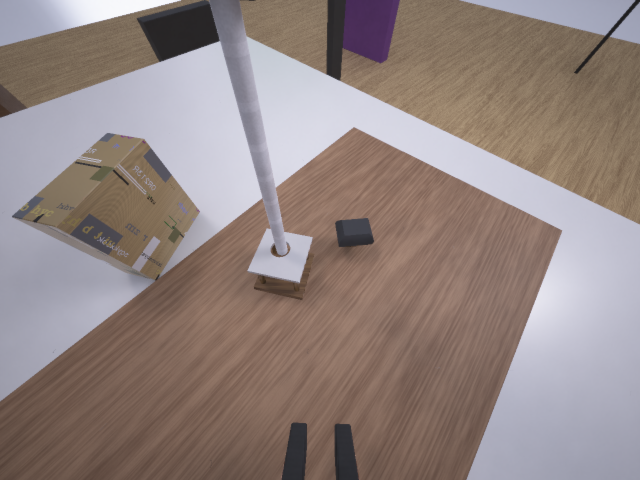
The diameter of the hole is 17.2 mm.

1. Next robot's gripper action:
It's lined up and straight, so push it straight in.
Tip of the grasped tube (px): [282, 250]
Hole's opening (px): [280, 248]
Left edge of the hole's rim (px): [270, 251]
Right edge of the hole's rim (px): [290, 246]
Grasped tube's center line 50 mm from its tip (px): [273, 211]
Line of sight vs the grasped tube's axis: 33.2°
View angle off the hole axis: 33.8°
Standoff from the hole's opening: 0.2 mm
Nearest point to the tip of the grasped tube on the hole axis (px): [280, 248]
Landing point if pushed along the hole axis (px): [282, 250]
